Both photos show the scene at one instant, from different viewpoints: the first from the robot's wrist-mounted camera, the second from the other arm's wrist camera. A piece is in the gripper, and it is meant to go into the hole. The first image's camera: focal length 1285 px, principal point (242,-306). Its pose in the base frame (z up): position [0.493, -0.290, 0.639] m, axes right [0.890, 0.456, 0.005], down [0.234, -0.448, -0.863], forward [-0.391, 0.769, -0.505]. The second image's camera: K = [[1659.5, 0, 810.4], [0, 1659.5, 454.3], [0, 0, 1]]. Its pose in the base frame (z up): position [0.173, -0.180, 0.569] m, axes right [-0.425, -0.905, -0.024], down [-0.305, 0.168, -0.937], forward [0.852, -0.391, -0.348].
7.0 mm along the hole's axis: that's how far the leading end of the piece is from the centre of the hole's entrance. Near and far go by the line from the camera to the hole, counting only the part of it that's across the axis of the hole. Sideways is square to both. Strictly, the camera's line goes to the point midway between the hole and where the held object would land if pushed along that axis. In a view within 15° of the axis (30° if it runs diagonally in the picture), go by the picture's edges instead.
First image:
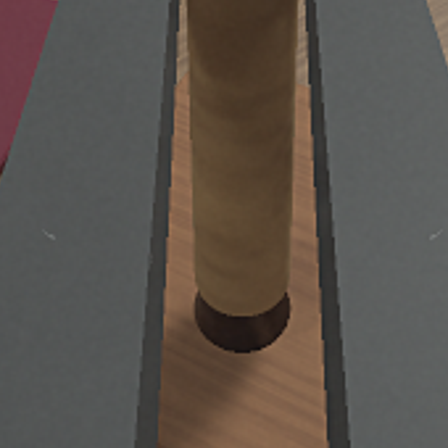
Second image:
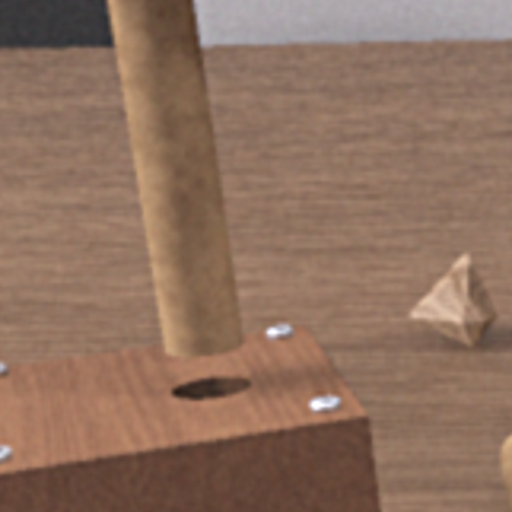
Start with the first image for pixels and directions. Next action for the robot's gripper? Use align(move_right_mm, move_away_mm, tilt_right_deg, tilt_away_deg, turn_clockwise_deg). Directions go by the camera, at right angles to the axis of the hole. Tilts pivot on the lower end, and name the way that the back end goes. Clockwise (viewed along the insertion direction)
align(0.0, 0.0, 0, 0, 0)
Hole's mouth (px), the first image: (242,307)
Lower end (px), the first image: (242,272)
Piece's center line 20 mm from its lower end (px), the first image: (242,164)
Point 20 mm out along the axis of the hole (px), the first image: (242,203)
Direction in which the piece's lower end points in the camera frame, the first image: [0.00, 0.86, 0.51]
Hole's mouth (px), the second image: (211,387)
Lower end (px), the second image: (205,346)
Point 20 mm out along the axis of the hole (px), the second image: (192,267)
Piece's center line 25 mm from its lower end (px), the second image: (181,192)
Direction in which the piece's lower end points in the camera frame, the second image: [0.02, 0.94, 0.35]
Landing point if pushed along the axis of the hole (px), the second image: (211,387)
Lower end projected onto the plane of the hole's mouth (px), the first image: (242,307)
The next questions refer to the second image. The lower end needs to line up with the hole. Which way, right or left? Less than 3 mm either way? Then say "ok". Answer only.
ok
